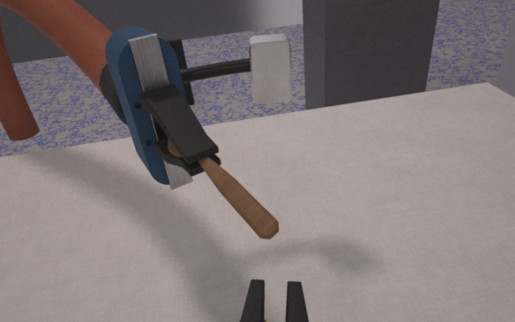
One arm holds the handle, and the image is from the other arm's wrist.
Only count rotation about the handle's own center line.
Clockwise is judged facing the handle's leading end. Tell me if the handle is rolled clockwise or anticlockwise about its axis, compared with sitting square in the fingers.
Anticlockwise

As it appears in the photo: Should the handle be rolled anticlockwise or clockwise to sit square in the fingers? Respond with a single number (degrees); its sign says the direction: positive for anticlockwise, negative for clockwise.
-22

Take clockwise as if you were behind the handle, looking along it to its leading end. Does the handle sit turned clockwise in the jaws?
Yes
